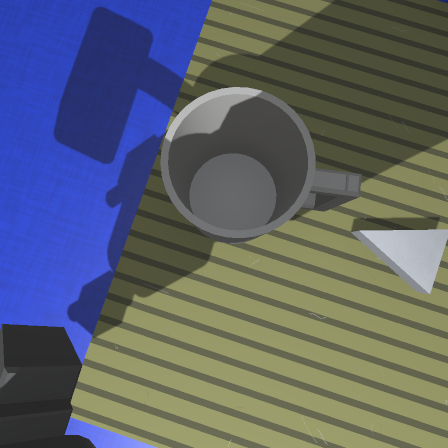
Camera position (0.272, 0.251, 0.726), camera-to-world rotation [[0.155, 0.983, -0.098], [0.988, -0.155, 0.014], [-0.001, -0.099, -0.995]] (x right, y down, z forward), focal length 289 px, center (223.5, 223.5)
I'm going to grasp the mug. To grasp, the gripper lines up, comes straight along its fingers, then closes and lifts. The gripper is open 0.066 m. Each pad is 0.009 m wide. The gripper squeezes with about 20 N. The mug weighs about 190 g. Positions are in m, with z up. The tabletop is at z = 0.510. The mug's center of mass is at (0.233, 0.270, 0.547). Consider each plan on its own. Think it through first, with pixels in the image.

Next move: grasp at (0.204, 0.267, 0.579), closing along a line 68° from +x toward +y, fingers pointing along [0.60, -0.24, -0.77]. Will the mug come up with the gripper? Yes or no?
Open fingertips: (173, 109) and (294, 136)
Their height above the table: 0.069 m
Way in: clear.
The fingers overlap it by 0.020 m from their tips.
They meet a corner or a slope.
That's too steep for friction to hold.
Answer: No

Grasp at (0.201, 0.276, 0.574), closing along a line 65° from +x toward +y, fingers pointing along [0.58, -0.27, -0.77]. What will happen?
Open fingertips: (191, 102) and (307, 133)
Their height above the table: 0.064 m
Way in: clear.
The fingers overlap it by 0.011 m from their tips.
They only catch its edge, so the first finger pushes it aside.
Answer: A finger catches its edge, and pushes it aside.

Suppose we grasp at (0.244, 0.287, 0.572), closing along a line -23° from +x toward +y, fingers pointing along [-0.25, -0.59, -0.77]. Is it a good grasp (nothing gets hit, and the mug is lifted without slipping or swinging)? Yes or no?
Open fingertips: (267, 250) and (295, 134)
Their height above the table: 0.062 m
Way in: clear.
The fingers overlap it by 0.020 m from their tips.
Width at the pads: 0.021 m
Once gripped, the pads press on it head-on.
Weight: about 190 g
Center of mass: (244, 186)
The pads can hold that.
Answer: Yes
